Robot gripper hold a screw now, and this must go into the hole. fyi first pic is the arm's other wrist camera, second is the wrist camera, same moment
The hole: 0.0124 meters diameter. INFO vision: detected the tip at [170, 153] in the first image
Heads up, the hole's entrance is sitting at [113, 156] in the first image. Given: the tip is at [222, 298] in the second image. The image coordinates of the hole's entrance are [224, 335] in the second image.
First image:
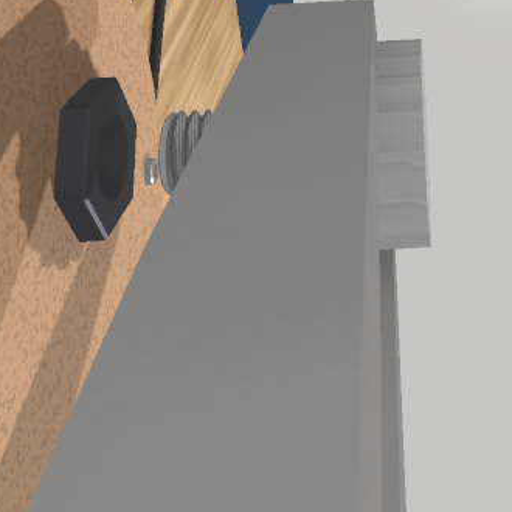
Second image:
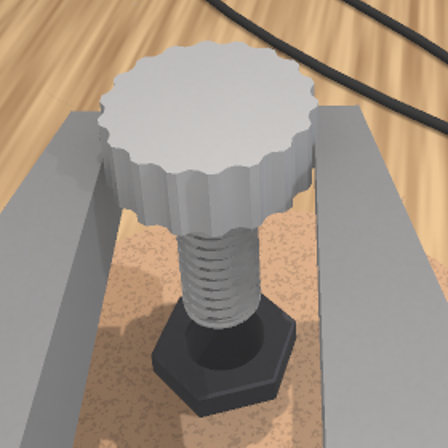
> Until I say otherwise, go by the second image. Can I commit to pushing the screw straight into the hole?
Yes. It's lined up and straight, so slide it straight in.
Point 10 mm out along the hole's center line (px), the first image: [183, 152]
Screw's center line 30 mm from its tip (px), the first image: [380, 142]
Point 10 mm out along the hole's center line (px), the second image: [221, 289]
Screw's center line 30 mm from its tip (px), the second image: [211, 139]
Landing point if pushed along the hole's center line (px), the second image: [225, 335]
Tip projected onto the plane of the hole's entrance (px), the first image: [113, 156]
